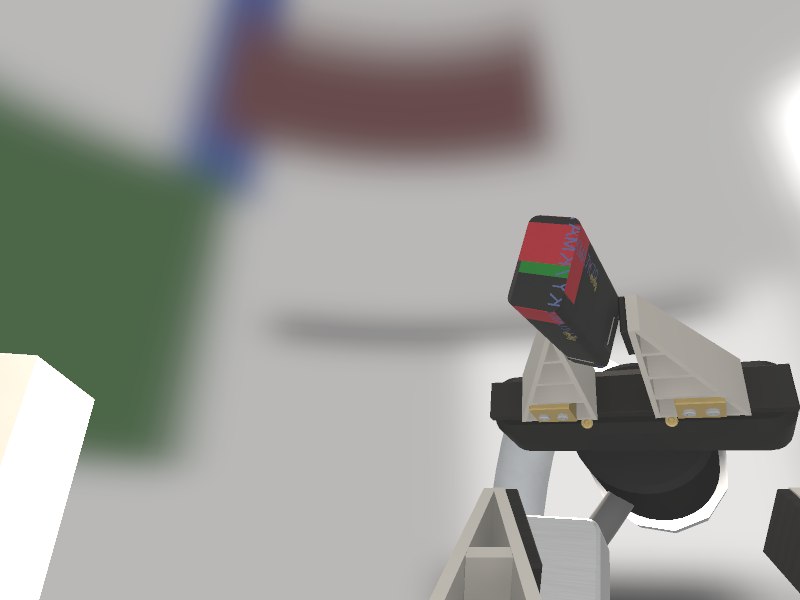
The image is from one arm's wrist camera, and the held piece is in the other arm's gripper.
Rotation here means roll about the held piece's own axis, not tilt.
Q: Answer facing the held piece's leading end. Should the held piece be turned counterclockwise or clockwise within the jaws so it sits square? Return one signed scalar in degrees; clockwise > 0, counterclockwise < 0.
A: -18
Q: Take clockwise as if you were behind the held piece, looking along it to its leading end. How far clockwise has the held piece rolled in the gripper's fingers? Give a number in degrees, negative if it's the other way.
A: -18
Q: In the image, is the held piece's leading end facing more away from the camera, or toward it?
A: toward
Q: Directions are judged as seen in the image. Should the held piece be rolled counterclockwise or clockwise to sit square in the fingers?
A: counterclockwise
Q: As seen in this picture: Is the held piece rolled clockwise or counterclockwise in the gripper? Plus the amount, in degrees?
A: 18° clockwise
